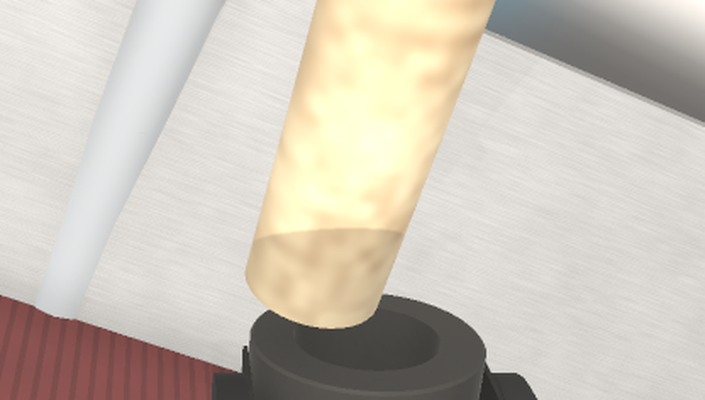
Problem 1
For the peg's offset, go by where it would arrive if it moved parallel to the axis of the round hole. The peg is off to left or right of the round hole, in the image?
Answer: Left

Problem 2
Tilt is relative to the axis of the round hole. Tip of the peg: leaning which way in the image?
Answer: Left

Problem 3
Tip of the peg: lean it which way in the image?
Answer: Right

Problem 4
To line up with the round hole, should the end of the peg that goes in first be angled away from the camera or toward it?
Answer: toward

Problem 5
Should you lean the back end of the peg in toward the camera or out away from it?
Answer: away

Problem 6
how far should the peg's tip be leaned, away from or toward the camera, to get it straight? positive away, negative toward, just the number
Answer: -12°
